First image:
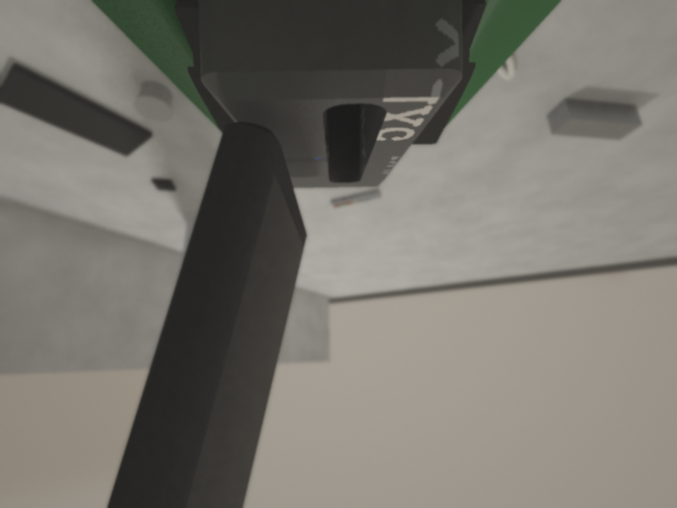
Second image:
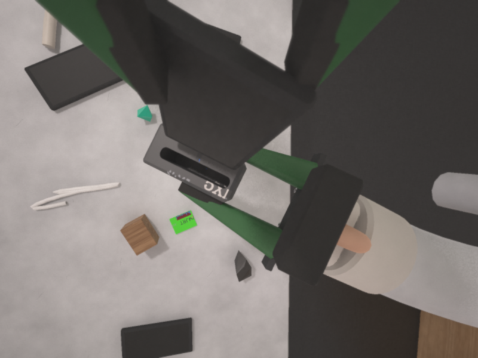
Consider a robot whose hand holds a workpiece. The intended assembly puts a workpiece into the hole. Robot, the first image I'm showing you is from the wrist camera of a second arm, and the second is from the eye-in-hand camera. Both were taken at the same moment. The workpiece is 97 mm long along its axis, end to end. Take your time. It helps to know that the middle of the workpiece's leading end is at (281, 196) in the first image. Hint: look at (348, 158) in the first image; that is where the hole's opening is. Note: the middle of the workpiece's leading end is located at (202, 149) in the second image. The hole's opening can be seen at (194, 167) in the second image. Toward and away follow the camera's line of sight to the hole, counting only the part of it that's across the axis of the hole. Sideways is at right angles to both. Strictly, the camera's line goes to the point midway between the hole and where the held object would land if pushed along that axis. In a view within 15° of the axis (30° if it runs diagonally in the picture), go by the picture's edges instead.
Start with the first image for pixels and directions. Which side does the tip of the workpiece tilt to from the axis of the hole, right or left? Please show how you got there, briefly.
Tip at (281, 196)
50 mm back along its center line: (212, 463)
If it were straight, that would be at (287, 438)
The difference has a component of 63.2 px left
At about 5.34 px/mm, that's 63.2 / 5.34 = 11.8 mm
Its rear end leans asin(11.8 / 50) = 14° that way, so its tip points right
Answer: right
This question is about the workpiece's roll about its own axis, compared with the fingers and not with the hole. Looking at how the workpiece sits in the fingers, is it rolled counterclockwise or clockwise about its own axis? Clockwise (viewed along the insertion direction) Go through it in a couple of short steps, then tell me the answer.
Across its tip, its midline runs from (268, 193) to (294, 198)
Square in the fingers, that would run from (270, 196) to (292, 196)
So it's rolled about 27° clockwise
Answer: clockwise
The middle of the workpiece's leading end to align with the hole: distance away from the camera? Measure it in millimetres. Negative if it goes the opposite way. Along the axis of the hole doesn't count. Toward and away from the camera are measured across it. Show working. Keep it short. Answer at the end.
The first image: tip at (281, 196), hole at (348, 158)
The second image: tip at (202, 149), hole at (194, 167)
Let g be the gap along the axis, d the offset away from the first image's camera, and s the offset to the right in the first image
s ≈ -13.9 mm
In the first image it looks 7.0 mm out along the axis: 0.97 g + 0.25 d + 0.02 s = 7.0
In the second image it looks -1.1 mm out along the axis: 0.27 g + 0.95 d + 0.16 s = -1.1
Solving: g = 7.8 mm, d = -1.0 mm
Answer: 1.0
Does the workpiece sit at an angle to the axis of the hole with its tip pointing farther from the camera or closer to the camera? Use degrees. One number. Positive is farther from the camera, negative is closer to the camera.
13
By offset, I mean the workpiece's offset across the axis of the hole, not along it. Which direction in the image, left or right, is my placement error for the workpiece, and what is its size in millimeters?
Left, 13.9 mm
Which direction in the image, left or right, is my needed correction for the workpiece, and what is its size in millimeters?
Right, 13.9 mm
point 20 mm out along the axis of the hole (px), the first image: (349, 254)
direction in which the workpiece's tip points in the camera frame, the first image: [0.20, -0.96, 0.20]
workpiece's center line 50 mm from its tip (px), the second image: (212, 119)
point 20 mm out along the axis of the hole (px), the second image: (186, 164)
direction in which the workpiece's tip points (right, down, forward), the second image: [-0.23, 0.14, 0.96]
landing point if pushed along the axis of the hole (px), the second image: (205, 150)
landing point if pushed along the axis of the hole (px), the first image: (280, 157)
